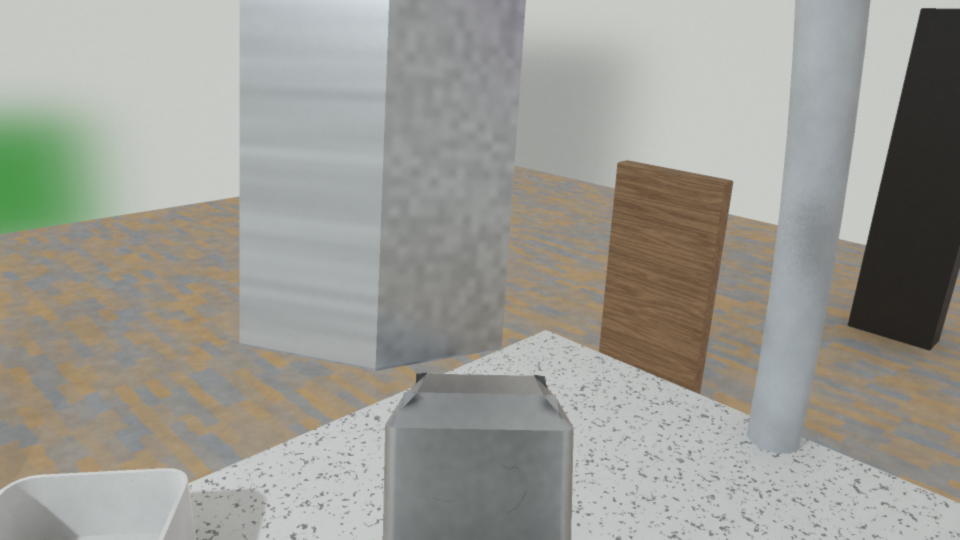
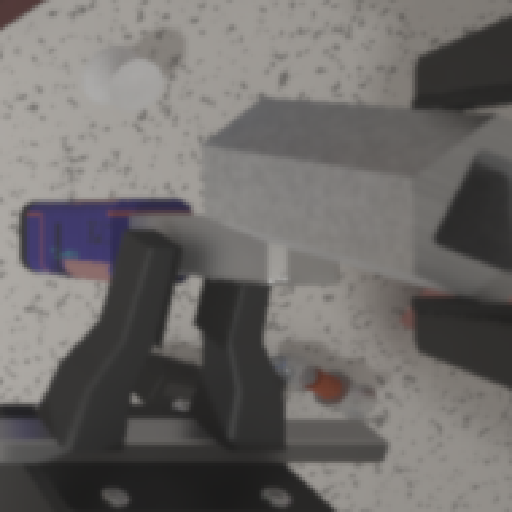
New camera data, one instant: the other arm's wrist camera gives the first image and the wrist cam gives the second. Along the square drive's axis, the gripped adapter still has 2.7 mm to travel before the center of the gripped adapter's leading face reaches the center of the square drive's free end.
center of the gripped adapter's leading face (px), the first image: [374, 328]
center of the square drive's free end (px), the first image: [480, 383]
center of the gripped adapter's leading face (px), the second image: [264, 170]
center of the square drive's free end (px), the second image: [312, 249]
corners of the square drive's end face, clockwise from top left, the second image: [282, 219], [342, 219], [342, 279], [282, 279]
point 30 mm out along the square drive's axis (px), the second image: [462, 257]
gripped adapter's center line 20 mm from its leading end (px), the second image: [356, 187]
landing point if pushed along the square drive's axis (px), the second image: [254, 171]
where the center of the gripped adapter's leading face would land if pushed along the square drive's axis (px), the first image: [373, 357]

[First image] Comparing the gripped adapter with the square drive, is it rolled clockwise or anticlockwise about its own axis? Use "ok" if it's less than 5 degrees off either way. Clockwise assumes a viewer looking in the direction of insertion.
clockwise

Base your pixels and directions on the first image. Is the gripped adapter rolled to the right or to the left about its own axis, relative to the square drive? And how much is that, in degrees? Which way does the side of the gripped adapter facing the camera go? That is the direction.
21 degrees left

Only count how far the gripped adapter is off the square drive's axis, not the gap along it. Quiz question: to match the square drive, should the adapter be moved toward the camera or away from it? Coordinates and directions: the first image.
Toward it

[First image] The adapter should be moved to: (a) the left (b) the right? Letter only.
b

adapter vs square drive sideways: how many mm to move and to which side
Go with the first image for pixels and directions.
9 mm, right

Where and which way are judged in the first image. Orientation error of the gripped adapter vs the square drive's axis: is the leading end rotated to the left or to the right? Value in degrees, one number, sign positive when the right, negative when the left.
-2

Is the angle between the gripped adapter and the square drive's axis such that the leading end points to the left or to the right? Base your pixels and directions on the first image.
left

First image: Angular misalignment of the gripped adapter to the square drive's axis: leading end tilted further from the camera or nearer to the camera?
further

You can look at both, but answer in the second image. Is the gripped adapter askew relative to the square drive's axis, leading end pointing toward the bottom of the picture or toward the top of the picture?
up

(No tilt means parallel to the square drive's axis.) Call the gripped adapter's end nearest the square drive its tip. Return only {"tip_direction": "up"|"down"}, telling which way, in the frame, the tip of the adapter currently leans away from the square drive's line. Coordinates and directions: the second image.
{"tip_direction": "up"}
